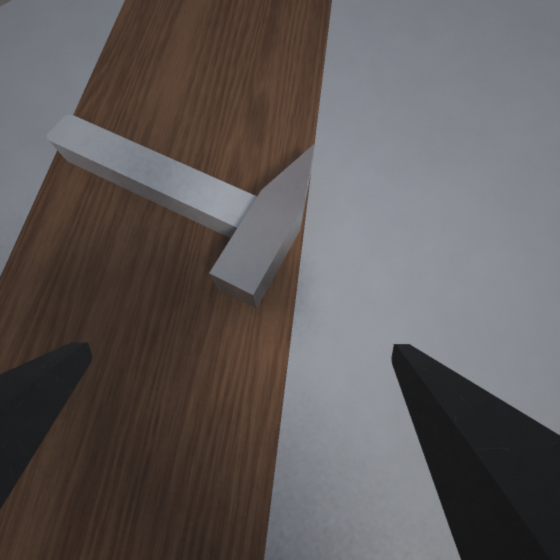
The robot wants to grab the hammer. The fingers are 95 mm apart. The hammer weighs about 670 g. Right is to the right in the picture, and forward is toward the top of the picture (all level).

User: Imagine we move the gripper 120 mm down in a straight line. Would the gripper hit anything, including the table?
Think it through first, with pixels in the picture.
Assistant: Path of the gripper's tip: (241, 350) to (261, 377)
Height above the table: 106 mm to -14 mm
After 105 mm, a finger hits the table at (338, 379).
Answer: Yes
